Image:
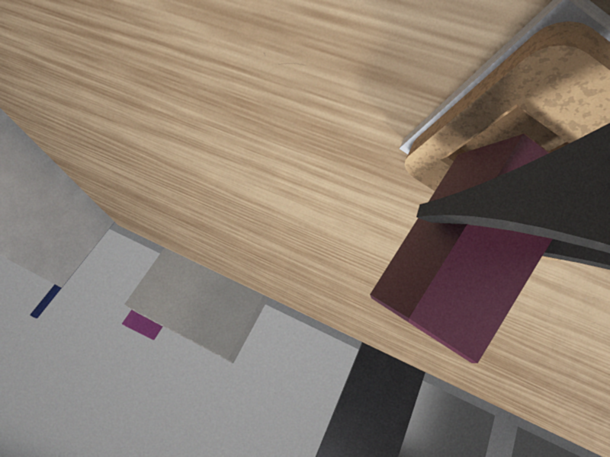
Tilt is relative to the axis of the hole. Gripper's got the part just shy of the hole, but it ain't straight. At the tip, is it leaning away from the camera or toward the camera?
Toward

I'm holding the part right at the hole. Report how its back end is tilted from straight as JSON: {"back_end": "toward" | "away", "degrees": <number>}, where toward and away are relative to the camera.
{"back_end": "away", "degrees": 16}

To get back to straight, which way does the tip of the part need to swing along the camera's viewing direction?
Away from the camera

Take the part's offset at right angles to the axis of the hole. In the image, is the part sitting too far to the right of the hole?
Yes

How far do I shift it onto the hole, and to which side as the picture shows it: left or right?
4.1 mm to the left

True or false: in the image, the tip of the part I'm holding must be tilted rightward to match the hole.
False

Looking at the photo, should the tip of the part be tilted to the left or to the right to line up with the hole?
To the left.

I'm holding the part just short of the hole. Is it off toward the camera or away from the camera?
It's off toward the camera.

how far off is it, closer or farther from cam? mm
closer, 10.4 mm

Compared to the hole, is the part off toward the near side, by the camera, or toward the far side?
Toward the near side, 10.4 mm.
